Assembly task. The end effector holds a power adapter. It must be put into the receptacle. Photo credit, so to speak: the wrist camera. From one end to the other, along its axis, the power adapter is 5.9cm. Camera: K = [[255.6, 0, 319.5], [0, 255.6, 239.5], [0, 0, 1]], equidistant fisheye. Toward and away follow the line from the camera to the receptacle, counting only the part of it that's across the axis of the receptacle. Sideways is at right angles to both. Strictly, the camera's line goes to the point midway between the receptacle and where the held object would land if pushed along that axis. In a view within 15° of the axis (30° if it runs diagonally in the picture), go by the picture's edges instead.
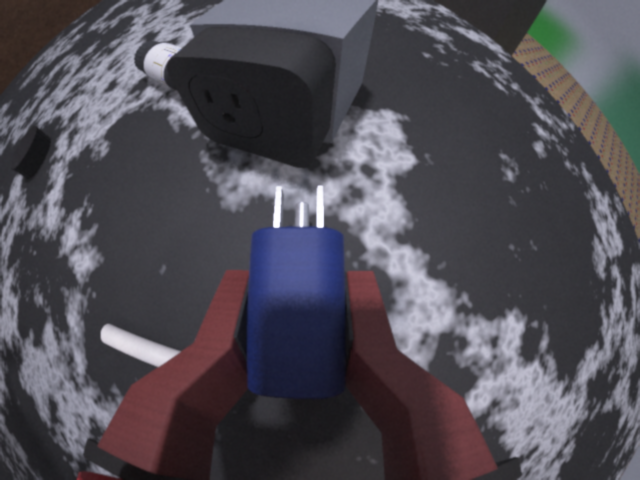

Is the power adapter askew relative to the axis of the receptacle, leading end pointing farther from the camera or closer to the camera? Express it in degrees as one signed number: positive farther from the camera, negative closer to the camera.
11
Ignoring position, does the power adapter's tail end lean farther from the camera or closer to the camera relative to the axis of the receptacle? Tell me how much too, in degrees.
Closer, 11°
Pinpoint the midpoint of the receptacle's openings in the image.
(225, 108)
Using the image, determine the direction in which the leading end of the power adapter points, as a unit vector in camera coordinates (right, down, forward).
[0.00, -0.96, 0.28]
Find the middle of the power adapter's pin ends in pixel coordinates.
(301, 196)
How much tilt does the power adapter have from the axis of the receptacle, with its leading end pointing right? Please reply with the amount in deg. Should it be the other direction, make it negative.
-19
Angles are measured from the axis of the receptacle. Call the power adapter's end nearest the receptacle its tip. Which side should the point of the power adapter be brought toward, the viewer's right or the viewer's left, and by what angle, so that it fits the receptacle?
The viewer's right, 19°
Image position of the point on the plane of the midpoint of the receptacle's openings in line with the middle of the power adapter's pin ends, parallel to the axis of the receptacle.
(322, 153)
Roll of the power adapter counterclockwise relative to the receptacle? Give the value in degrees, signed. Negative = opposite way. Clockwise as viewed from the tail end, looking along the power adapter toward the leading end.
2
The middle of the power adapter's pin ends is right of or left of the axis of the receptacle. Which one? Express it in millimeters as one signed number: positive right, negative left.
40.0
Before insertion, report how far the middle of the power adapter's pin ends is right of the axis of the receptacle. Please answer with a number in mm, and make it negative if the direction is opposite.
40.0
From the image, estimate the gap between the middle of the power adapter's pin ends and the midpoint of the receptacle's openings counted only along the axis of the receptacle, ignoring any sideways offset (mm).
19.0 mm
